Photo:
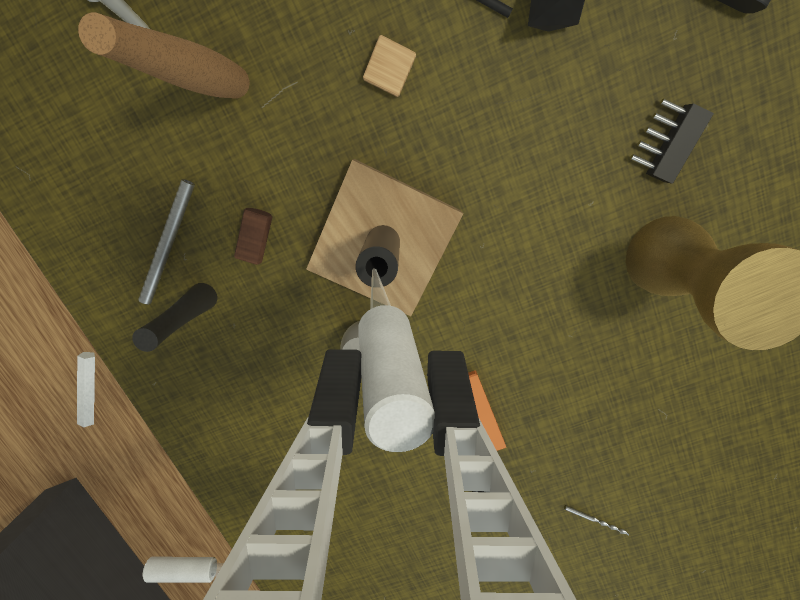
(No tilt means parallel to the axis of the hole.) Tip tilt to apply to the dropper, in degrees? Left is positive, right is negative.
-7°

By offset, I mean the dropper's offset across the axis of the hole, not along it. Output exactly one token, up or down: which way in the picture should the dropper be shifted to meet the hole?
down

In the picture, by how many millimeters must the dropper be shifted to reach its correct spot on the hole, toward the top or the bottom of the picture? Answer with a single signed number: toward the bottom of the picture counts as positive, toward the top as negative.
+2.7 mm

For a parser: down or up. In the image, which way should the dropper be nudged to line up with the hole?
down

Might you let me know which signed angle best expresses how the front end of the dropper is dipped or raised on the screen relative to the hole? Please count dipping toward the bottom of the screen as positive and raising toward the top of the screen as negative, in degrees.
-6°

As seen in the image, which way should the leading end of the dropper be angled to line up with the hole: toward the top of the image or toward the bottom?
bottom
